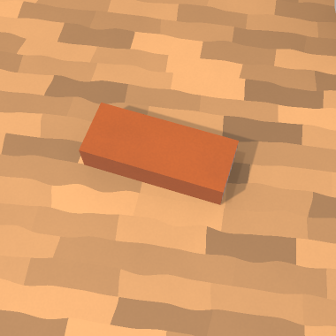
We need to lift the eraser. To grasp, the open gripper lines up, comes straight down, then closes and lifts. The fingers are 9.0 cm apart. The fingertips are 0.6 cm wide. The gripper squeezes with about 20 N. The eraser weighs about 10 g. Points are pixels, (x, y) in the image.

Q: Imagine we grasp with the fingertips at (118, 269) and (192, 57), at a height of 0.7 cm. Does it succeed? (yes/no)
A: yes
